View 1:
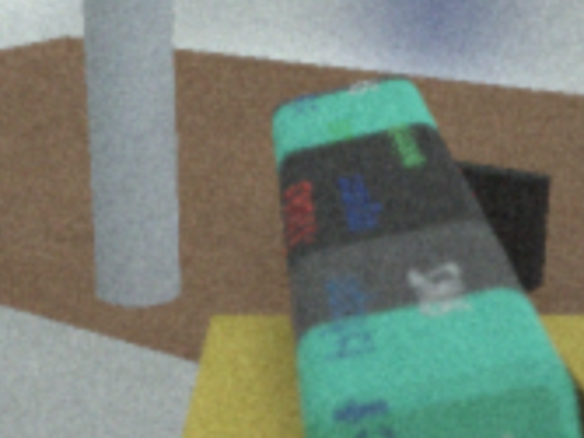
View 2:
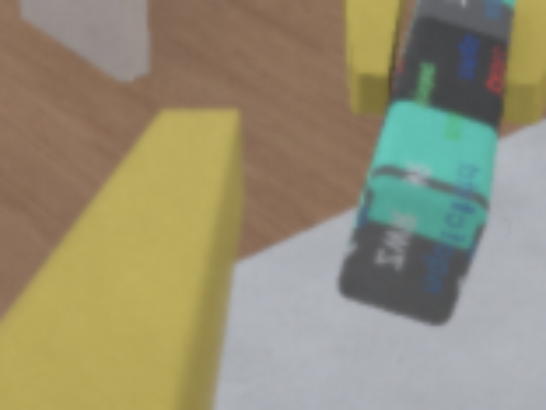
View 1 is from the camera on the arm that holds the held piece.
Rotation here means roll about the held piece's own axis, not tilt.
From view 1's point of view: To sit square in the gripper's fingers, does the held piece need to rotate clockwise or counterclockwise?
Clockwise

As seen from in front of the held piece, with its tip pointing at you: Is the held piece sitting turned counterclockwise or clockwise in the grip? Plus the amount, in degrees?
14 degrees clockwise

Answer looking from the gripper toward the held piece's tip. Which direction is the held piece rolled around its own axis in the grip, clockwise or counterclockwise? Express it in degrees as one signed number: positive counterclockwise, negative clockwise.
14
